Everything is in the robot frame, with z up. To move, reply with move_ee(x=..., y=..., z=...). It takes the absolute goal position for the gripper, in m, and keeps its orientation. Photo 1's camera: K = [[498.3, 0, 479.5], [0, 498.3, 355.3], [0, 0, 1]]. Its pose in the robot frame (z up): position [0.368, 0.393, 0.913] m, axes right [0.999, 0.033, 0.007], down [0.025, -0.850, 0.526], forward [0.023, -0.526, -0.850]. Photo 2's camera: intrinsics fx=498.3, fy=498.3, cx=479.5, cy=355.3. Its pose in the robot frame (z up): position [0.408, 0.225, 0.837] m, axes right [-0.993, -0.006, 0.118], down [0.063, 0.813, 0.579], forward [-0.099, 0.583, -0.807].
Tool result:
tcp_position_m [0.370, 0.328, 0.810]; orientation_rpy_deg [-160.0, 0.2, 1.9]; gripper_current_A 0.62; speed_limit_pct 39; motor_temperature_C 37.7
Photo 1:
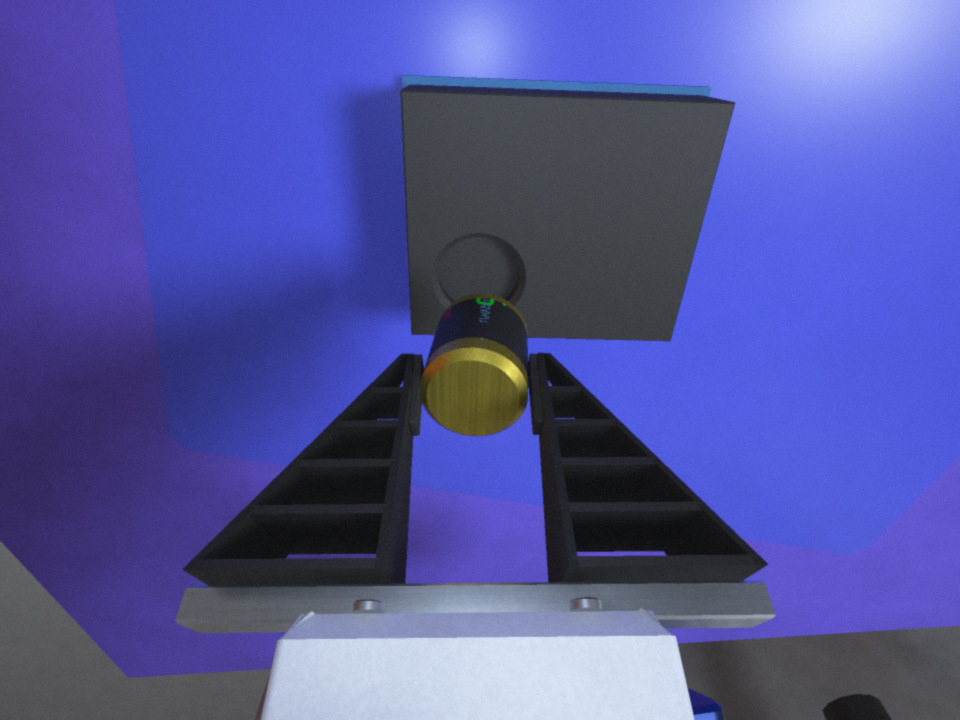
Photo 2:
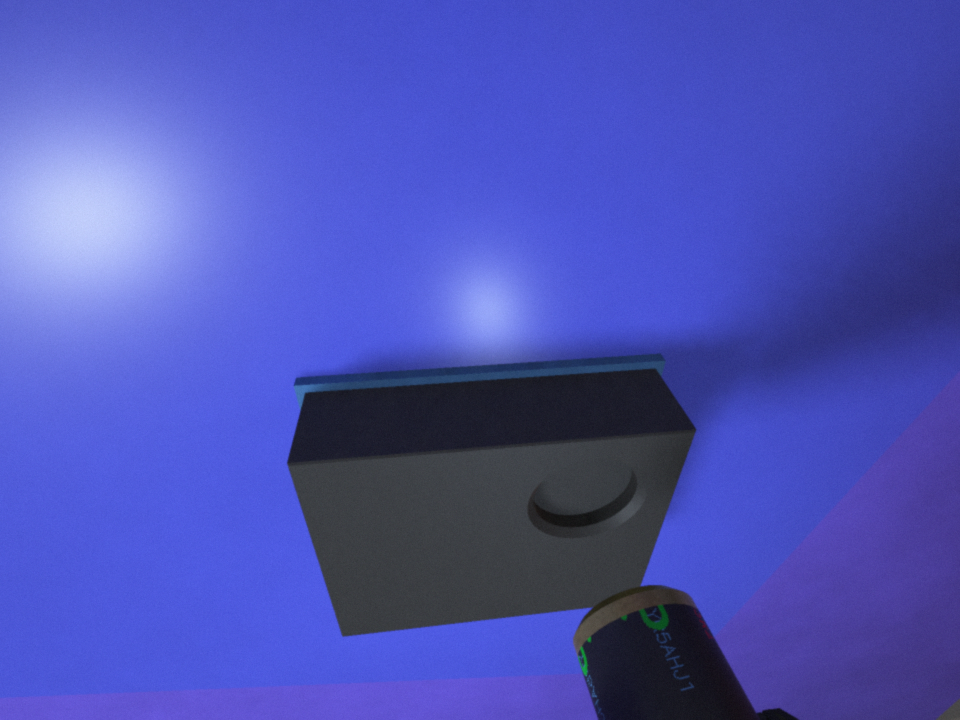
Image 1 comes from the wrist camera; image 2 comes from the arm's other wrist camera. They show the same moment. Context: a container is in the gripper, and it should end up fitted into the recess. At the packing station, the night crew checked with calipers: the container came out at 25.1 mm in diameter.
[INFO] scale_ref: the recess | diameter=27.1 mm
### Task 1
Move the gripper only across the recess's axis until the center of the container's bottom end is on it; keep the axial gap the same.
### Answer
move_ee(x=0.369, y=0.331, z=0.810)
